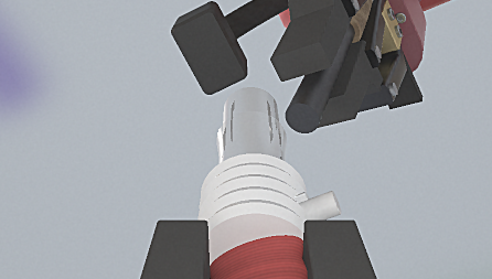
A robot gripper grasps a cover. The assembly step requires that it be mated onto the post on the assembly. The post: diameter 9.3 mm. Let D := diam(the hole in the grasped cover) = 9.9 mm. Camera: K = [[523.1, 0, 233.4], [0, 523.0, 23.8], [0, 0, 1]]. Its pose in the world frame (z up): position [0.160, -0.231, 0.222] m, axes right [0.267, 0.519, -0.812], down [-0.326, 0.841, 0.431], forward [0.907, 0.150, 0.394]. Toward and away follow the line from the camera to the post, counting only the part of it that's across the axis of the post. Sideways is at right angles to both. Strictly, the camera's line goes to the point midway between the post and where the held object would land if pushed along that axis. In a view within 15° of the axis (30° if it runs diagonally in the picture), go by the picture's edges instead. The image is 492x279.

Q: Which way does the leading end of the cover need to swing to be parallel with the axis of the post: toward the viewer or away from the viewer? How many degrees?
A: toward, 9 degrees

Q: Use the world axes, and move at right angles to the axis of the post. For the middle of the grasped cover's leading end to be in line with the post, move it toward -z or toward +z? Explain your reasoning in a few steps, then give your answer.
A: Move to the right ≈ 12.5 mm, along [-0.06, 0.83, -0.56]
Move away from the viewer ≈ 0.9 mm, along [0.09, 0.56, 0.82]
z: 12.5 × -0.56 + 0.9 × 0.82 = -6.3 mm
=> -z

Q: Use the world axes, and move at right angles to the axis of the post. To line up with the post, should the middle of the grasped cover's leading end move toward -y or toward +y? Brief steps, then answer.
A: Move to the right ≈ 12.5 mm, along [-0.06, 0.83, -0.56]
Move away from the viewer ≈ 0.9 mm, along [0.09, 0.56, 0.82]
y: 12.5 × 0.83 + 0.9 × 0.56 = 10.9 mm
=> +y

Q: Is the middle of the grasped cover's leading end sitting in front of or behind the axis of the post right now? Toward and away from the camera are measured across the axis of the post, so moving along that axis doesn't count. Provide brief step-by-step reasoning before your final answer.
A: Leading end at [250, 110], post at [301, 118]
Gap along the axis ≈ 9.1 mm
Pushed straight on, it lands at [261, 92]
Its miss has a component of 2.8 px toward the viewer
Scale that way ≈ 3.08 px/mm
Offset = 2.8 / 3.08 = 0.9 mm
=> in front

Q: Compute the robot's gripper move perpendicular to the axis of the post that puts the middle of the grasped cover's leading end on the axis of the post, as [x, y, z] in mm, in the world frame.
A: [-0.7, 10.9, -6.2]

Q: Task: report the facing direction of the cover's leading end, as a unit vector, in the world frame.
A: [0.97, -0.18, 0.19]

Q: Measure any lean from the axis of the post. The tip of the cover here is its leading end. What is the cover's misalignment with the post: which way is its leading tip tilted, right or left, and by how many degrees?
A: Left, 18 degrees

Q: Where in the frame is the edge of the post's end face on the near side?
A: [309, 106]

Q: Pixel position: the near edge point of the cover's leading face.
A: [260, 88]

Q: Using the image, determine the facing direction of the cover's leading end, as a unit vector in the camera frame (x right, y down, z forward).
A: [0.01, -0.38, 0.92]

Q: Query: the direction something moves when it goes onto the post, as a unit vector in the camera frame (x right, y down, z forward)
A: [0.36, -0.37, 0.86]

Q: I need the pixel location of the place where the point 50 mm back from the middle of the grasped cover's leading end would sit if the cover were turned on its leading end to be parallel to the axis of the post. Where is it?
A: [154, 260]
